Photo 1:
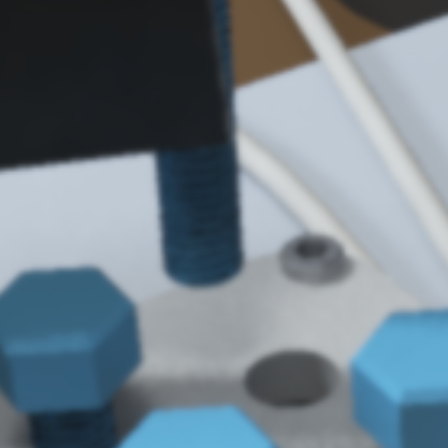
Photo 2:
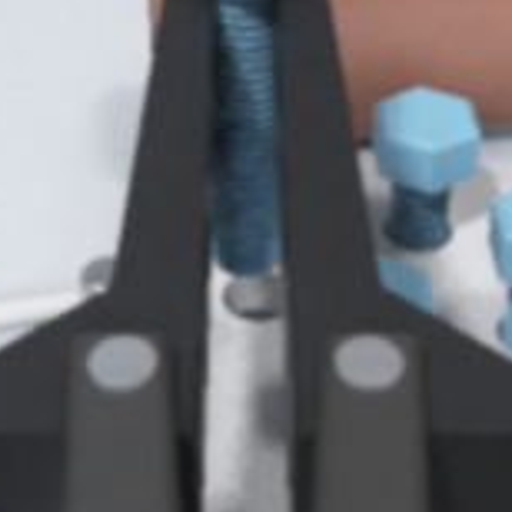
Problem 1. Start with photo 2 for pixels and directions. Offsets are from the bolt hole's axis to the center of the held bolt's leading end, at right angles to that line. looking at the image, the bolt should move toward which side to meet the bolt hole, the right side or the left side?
the right side
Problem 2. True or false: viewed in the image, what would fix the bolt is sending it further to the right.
True
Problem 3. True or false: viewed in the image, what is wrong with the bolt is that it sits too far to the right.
False
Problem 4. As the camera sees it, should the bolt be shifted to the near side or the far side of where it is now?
the far side
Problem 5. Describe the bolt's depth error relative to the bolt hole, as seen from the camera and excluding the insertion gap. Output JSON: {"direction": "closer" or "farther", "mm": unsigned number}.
{"direction": "closer", "mm": 7}
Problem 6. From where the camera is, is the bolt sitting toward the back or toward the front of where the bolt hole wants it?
front
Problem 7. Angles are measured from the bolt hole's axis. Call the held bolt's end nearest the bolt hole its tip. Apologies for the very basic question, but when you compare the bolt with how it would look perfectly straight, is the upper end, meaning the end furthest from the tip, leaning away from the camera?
Yes
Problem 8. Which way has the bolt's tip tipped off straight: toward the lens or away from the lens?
Toward the lens, by 2°.
